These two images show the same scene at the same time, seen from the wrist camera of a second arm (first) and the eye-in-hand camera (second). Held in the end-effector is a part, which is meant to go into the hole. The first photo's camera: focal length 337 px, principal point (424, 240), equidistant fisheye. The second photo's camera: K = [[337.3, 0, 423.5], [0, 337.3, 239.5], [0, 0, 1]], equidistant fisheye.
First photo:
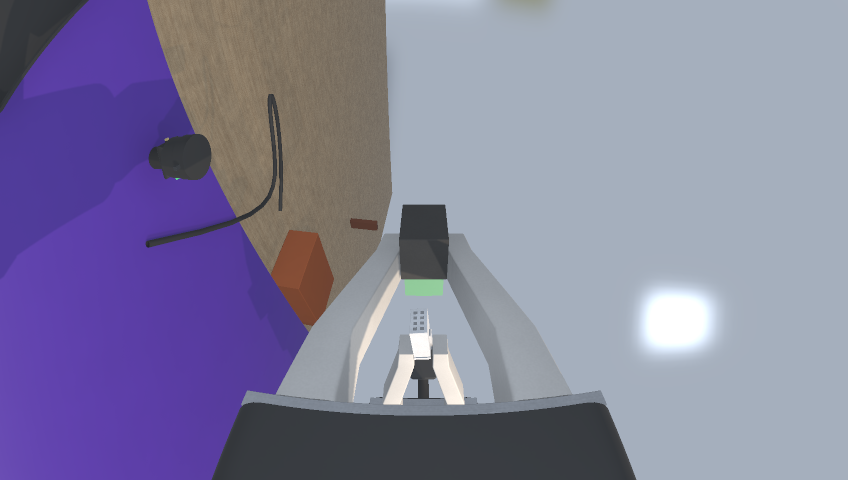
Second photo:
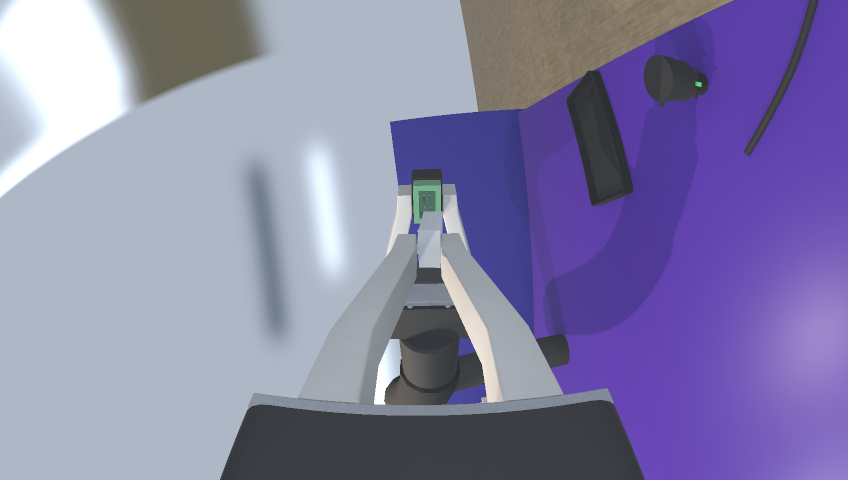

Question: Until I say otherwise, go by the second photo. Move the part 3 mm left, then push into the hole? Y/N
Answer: No. Swing the part's back end 5° right and 2° farther from the camera, pivoting on its leading end. Then make that move, and slide it straight in.

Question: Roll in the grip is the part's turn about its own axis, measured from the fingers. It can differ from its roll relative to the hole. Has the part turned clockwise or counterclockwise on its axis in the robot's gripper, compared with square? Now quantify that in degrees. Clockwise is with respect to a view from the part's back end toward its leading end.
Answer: 0°
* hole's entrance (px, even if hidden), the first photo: (424, 277)
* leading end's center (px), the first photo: (418, 320)
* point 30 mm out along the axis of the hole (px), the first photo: (424, 313)
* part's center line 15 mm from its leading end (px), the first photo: (420, 334)
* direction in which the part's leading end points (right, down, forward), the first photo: [-0.08, -0.78, -0.62]
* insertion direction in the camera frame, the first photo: [0.00, -0.81, -0.59]
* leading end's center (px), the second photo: (433, 227)
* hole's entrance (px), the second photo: (427, 204)
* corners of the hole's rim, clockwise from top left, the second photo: (418, 191), (435, 190), (435, 218), (419, 218)
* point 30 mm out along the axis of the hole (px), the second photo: (427, 223)
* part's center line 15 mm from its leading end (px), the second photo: (431, 237)
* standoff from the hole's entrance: 37 mm
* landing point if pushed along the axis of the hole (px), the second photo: (432, 204)
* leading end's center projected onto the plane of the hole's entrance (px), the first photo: (417, 276)
